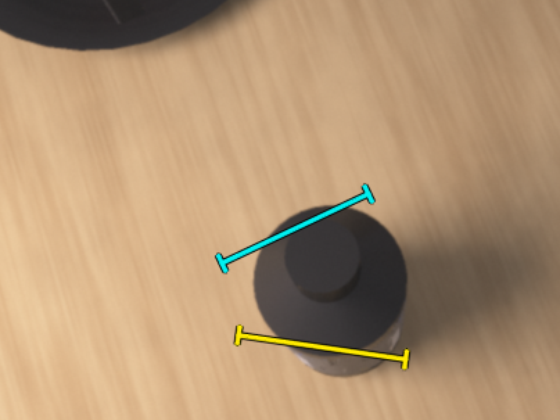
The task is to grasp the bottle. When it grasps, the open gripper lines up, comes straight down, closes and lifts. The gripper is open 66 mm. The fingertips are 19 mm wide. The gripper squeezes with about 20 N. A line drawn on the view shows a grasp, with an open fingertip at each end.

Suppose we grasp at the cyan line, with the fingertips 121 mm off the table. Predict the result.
It slips out of the fingers as they lift.
